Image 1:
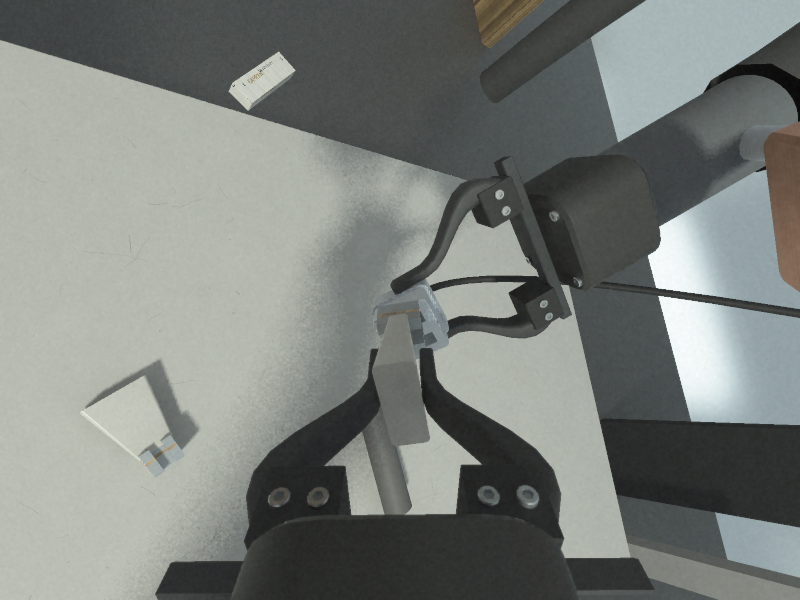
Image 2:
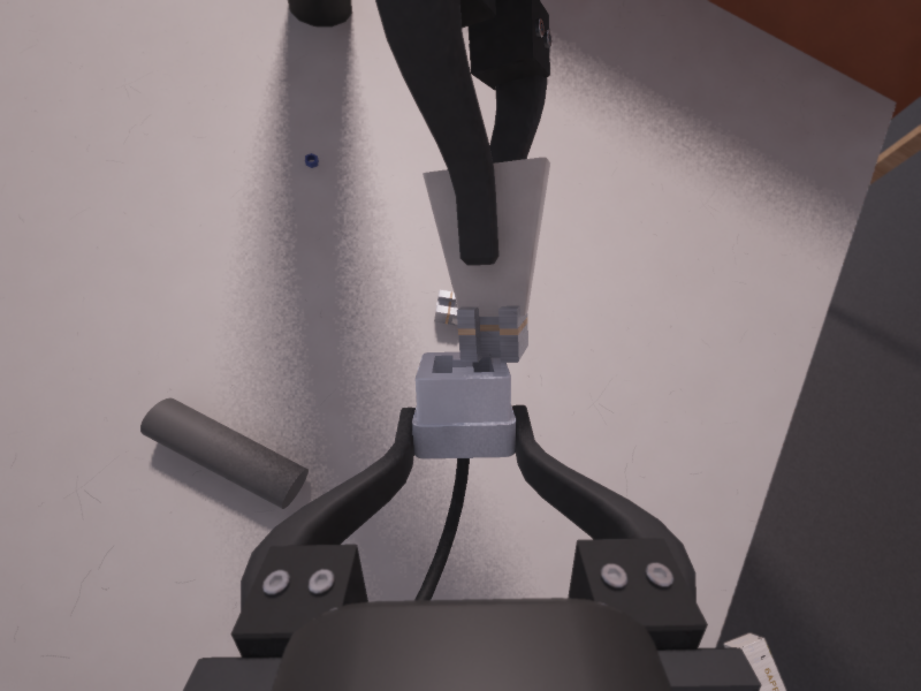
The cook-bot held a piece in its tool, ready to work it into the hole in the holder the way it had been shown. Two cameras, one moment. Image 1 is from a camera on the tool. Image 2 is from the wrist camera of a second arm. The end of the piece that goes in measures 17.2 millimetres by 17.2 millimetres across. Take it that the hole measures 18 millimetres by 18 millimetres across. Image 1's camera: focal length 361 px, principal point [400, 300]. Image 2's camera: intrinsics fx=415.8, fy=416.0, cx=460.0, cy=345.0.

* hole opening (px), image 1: [411, 334]
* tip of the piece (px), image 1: [401, 319]
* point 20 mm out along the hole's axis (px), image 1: [412, 359]
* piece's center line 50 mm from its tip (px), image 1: [402, 400]
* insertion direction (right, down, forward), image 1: [0.01, -0.42, 0.91]
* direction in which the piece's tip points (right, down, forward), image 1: [0.00, -0.46, 0.89]
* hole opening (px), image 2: [462, 363]
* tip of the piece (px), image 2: [496, 354]
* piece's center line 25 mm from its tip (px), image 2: [491, 271]
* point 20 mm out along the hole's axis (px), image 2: [461, 298]
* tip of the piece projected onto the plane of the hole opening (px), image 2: [496, 362]
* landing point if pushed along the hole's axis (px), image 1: [401, 316]
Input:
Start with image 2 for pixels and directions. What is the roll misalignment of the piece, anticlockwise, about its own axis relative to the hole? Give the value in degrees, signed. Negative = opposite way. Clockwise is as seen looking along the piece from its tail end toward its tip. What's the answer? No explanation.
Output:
-18
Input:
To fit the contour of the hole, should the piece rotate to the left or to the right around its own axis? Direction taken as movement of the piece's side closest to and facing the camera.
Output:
right
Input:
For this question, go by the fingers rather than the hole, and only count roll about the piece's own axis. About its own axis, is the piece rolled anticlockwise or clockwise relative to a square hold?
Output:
anticlockwise
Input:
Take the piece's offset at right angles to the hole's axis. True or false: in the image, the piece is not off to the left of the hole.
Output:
True
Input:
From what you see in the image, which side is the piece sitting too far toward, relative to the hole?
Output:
The right
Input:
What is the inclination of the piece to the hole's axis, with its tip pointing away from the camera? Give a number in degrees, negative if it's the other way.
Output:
-1
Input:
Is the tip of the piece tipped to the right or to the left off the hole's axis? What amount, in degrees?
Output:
right, 3°
